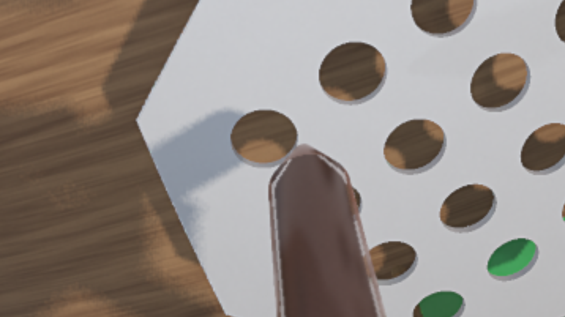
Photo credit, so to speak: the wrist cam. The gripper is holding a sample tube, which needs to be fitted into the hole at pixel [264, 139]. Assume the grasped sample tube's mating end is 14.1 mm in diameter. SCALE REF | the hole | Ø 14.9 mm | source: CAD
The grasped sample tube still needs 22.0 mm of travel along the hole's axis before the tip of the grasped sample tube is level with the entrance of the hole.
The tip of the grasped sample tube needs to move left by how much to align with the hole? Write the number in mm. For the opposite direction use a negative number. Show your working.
Tip at (304,151), hole at (264,139)
Gap along the axis ≈ 22.0 mm
Pushed straight in, it lands at (293,100)
Its miss has a component of 34.6 px right
Scale that way ≈ 4.61 px/mm
Offset = 34.6 / 4.61 = 7.5 mm
Answer: 7.5
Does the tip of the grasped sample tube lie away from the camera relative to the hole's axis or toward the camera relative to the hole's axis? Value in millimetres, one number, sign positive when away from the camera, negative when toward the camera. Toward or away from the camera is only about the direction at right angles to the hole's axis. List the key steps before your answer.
Tip at (304,151), hole at (264,139)
Gap along the axis ≈ 22.0 mm
Pushed straight in, it lands at (293,100)
Its miss has a component of 34.4 px toward the camera
Scale that way ≈ 4.06 px/mm
Offset = 34.4 / 4.06 = 8.5 mm
Answer: -8.5
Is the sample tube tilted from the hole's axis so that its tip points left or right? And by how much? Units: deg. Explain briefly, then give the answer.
Tip at (304,151)
30 mm back along its center line: (320,253)
If it were straight, that would be at (325,251)
The difference has a component of 5.5 px left
At about 6.82 px/mm, that's 5.5 / 6.82 = 0.8 mm
Its rear end leans asin(0.8 / 30) = 2° that way, so its tip points right
Answer: right, 2 degrees
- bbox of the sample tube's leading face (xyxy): [294, 143, 313, 159]
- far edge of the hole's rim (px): (269,167)
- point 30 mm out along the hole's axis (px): (273,219)
